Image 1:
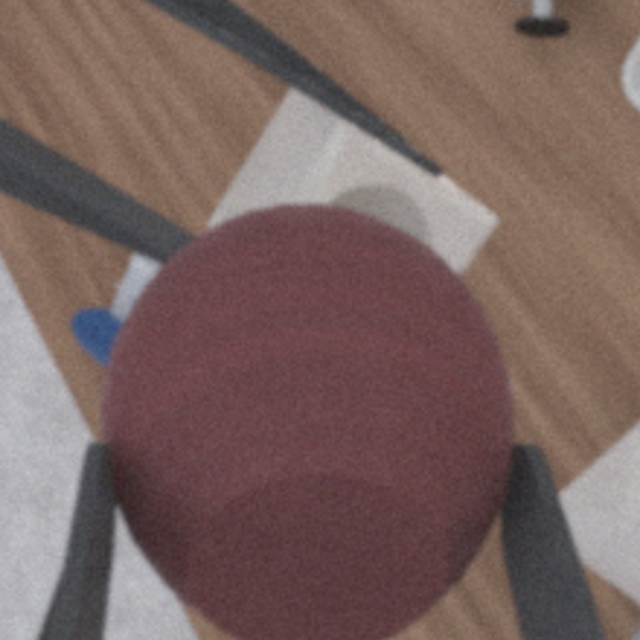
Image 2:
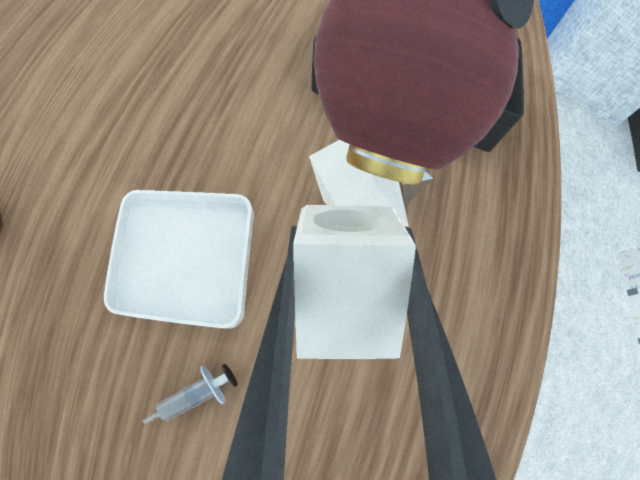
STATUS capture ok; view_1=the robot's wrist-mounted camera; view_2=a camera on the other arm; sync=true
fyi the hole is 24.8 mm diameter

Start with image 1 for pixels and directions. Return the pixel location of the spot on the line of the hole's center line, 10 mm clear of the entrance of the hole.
(385, 263)

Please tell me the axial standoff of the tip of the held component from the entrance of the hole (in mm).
20.7 mm

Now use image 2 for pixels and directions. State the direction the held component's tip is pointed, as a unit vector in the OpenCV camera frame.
[-0.24, 0.90, 0.37]

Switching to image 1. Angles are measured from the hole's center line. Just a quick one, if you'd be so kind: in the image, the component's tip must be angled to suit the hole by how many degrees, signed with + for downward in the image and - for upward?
+11°

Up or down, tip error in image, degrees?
Up 11°

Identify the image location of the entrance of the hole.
(371, 247)

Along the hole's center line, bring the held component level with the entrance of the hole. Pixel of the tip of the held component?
(275, 248)

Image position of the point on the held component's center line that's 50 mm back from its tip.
(312, 483)

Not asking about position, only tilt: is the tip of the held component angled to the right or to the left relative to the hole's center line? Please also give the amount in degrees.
right, 8 deg

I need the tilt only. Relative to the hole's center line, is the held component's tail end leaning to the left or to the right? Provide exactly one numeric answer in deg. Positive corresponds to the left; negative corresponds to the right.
8

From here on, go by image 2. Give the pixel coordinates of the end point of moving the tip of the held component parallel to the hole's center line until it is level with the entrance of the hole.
(379, 236)

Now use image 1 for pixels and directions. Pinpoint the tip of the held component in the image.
(296, 285)

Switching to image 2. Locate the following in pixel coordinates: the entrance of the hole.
(347, 219)

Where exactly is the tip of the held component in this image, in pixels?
(383, 171)
